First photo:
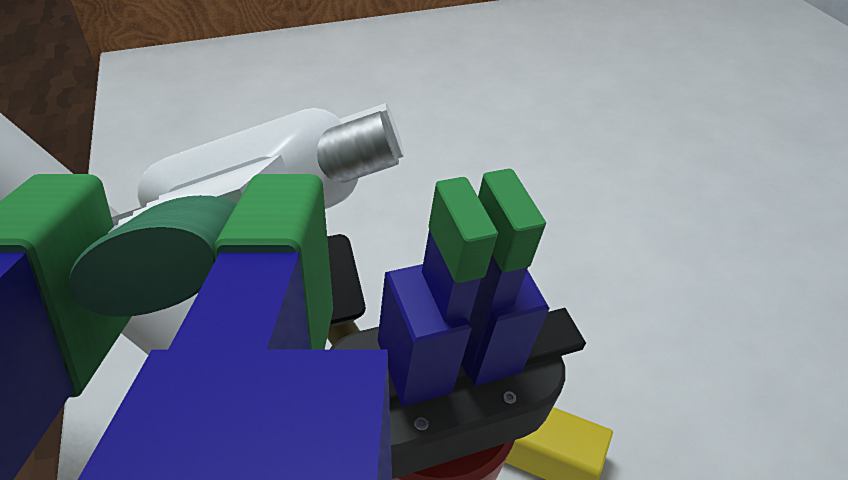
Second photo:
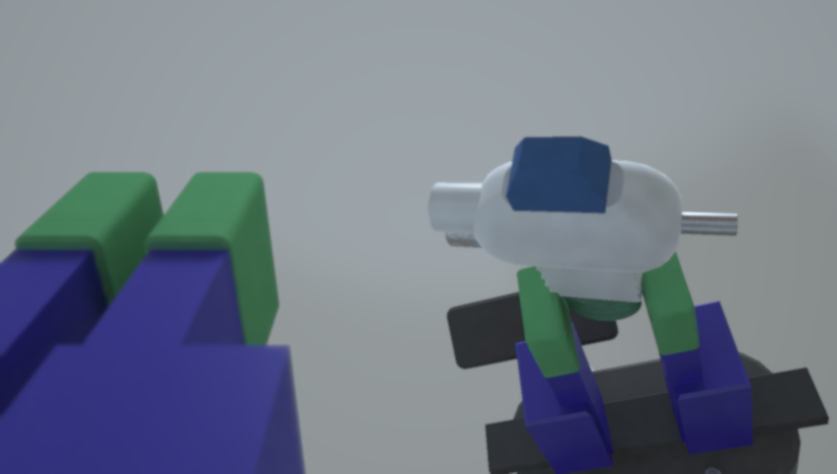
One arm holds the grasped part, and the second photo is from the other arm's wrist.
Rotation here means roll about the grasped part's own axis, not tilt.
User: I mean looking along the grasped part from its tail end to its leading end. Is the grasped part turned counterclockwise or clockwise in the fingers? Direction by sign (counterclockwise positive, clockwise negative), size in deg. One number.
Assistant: 19

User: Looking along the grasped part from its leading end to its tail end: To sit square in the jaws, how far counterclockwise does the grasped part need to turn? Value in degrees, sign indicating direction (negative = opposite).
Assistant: 19

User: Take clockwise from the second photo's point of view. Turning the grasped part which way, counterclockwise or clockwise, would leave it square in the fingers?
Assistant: Counterclockwise

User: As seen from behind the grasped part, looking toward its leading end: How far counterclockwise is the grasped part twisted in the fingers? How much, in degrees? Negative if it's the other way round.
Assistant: 19
